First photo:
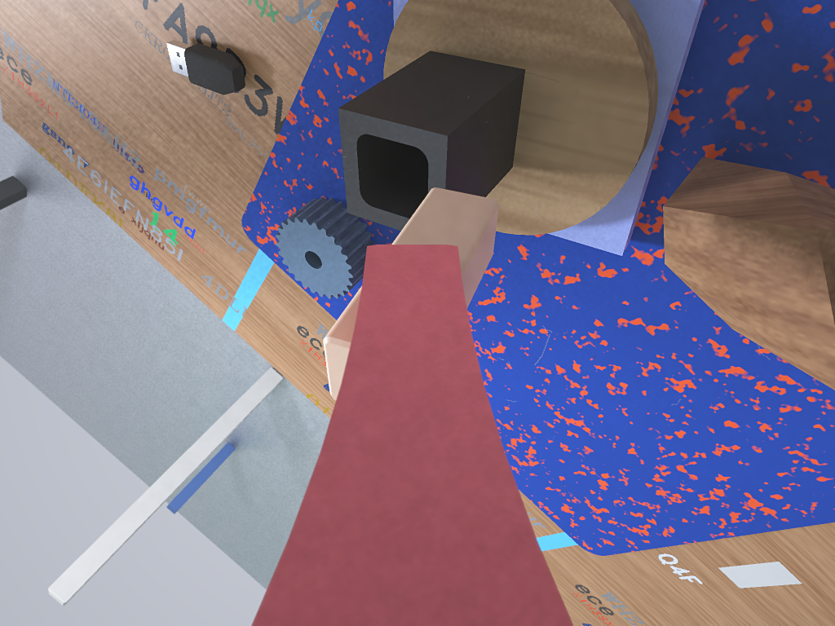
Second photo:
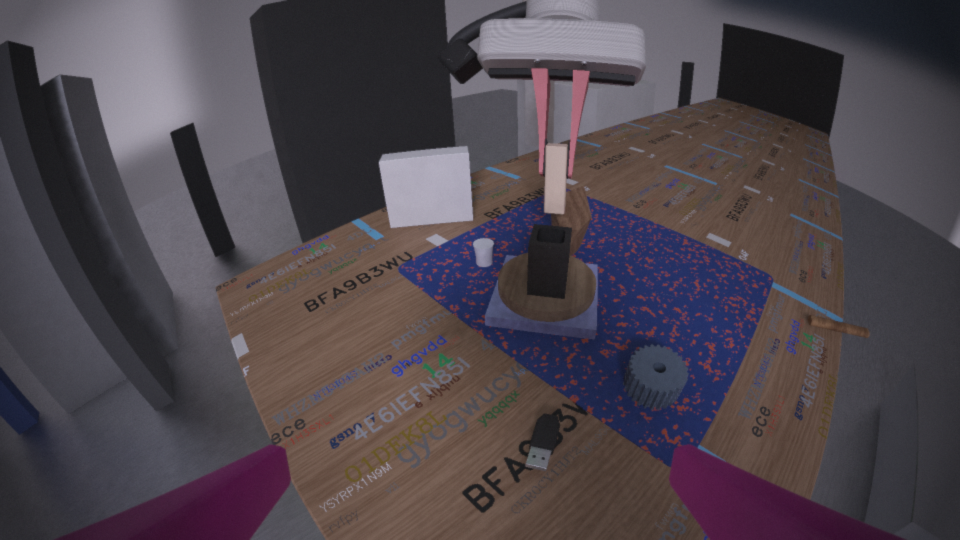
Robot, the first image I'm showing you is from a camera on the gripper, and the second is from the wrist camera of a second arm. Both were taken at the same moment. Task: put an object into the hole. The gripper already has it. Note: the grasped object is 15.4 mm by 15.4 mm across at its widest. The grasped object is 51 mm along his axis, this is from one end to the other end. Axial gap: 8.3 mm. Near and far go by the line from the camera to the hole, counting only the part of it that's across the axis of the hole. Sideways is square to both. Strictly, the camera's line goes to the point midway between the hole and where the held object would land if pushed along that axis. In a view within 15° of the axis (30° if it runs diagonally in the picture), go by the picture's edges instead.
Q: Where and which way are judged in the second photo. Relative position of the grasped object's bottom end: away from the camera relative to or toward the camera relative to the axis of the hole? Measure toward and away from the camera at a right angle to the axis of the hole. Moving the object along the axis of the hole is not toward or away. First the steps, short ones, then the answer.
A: The second photo: tip at (554, 210), hole at (551, 235)
The first photo: tip at (462, 222), hole at (392, 178)
Let g be the gap along the axis, d the offset away from the second photo's camera, and s the offset to the right in the second photo
s ≈ 1.6 mm
In the second photo it looks 19.0 mm out along the axis: 0.86 g + 0.51 d = 19.0
In the first photo it looks -6.1 mm out along the axis: 0.68 g - 0.53 d + 0.51 s = -6.1
Solving: g = 8.2 mm, d = 23.5 mm
=> Away
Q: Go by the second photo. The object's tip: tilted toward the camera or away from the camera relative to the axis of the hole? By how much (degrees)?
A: 9° toward
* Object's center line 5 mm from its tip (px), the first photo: (455, 234)
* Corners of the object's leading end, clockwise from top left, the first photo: (434, 188), (497, 200), (490, 255), (432, 241)
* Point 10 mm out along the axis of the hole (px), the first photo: (370, 197)
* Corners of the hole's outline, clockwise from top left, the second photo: (539, 227), (565, 230), (564, 244), (535, 241)
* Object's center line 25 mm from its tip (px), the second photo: (555, 179)
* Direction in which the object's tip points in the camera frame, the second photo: [0.03, 0.89, 0.46]
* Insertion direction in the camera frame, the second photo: [0.05, 0.81, 0.59]
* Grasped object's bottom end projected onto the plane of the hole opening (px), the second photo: (554, 220)
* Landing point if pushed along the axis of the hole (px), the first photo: (478, 204)
